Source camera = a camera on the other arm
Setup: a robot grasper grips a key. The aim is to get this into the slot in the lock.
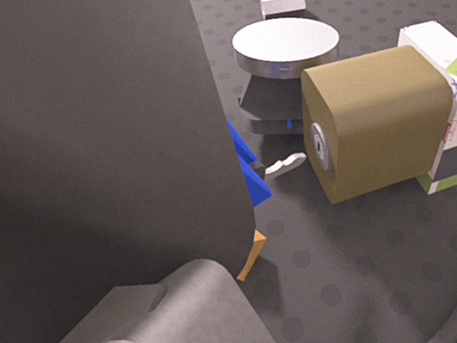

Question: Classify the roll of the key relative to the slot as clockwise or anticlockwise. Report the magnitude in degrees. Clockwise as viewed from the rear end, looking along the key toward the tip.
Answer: Hard to tell from this view: probably between 9° clockwise and 25° anticlockwise. I'd look again from closer, or from another side.
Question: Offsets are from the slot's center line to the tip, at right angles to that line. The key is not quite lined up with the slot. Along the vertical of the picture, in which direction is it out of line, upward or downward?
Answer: Downward
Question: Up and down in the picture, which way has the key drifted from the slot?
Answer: Down
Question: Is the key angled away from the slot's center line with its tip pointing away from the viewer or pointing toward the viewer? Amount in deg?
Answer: Away, 27°
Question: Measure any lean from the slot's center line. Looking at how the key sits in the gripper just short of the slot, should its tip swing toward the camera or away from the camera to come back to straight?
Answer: Its tip should swing 27° toward the camera.
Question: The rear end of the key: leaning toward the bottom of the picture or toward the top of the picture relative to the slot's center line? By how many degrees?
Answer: Down, 7°
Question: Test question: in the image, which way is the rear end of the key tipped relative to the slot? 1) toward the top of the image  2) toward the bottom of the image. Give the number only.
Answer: 2
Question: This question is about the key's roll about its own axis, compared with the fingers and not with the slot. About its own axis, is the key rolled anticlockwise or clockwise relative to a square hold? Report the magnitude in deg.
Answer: Can't tell exactly from this view: probably between 15° clockwise and 20° anticlockwise. I'd look again from closer, or from another side.
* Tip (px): (303, 156)
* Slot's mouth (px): (319, 147)
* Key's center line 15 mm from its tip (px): (279, 167)
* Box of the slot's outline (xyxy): [317, 140, 320, 154]
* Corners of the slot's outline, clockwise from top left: (317, 140), (320, 144), (320, 154), (317, 149)
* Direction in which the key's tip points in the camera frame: [0.71, -0.26, 0.65]
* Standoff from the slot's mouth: 8 mm
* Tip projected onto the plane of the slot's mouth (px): (319, 151)
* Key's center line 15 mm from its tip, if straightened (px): (273, 165)
